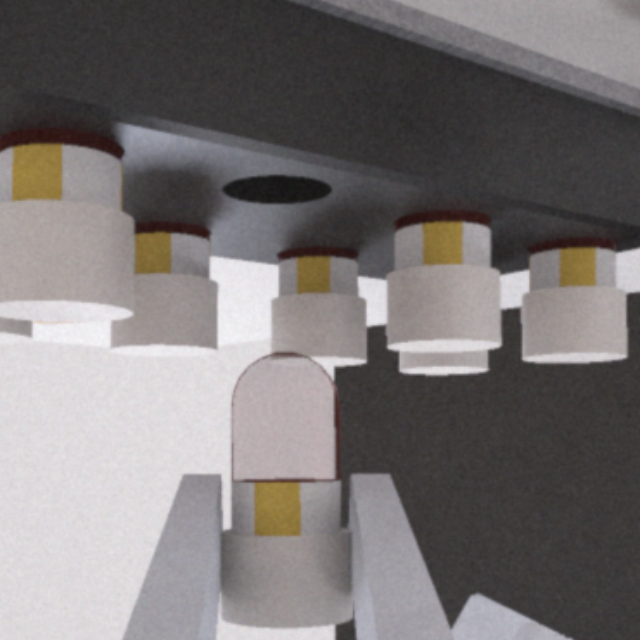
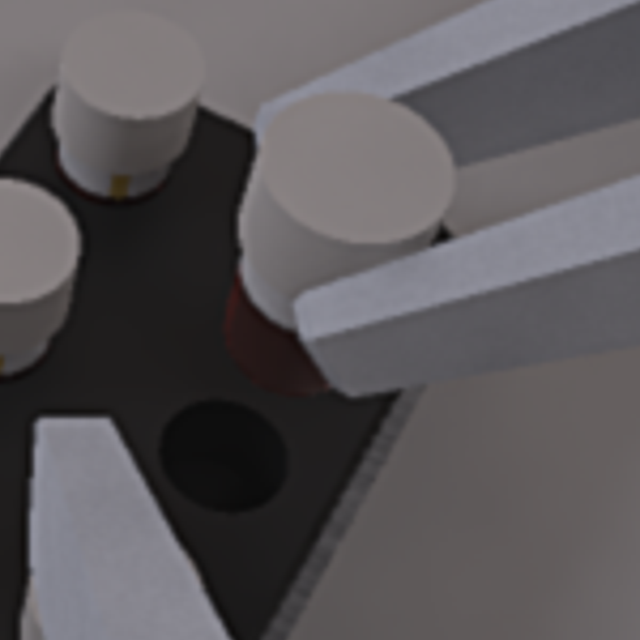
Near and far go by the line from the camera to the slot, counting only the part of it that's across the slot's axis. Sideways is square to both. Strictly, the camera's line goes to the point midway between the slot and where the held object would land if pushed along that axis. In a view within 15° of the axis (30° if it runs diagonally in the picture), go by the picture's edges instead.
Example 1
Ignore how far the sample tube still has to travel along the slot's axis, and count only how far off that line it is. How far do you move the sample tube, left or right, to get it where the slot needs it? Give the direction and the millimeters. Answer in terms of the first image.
1 mm left
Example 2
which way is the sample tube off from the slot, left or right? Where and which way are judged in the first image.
right
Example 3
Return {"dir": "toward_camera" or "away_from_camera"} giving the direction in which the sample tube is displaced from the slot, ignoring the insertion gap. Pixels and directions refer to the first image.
{"dir": "toward_camera"}
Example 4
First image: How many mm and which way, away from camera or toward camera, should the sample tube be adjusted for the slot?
3 mm away from the camera.
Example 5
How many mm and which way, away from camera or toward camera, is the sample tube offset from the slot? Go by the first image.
3 mm toward the camera.
